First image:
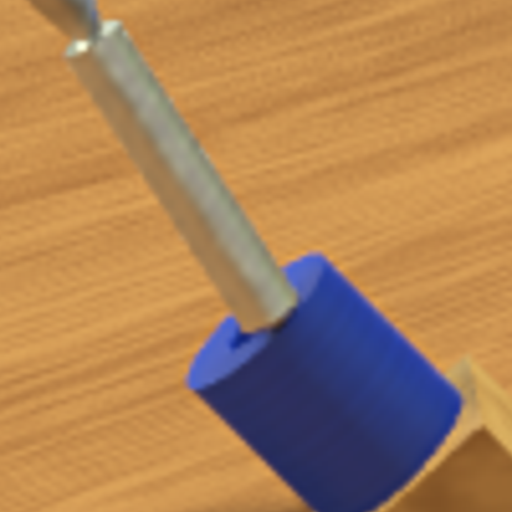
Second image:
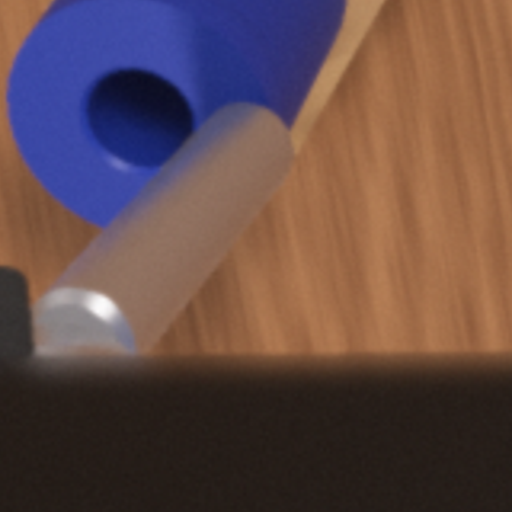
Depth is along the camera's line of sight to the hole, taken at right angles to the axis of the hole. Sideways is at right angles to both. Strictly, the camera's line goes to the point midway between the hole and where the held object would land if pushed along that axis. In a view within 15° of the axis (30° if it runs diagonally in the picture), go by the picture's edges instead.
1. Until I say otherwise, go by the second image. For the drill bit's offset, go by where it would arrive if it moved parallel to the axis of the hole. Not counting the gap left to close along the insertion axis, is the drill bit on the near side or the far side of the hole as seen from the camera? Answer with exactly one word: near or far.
near

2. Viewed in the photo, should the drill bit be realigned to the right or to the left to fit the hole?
Left

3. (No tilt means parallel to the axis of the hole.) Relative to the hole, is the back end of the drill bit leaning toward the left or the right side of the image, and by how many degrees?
Toward the left side, 6 degrees

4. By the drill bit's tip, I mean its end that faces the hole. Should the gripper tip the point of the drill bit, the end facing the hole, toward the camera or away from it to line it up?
Toward the camera

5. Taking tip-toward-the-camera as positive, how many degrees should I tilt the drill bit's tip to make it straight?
10 degrees

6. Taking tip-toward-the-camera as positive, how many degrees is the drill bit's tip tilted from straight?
-10 degrees
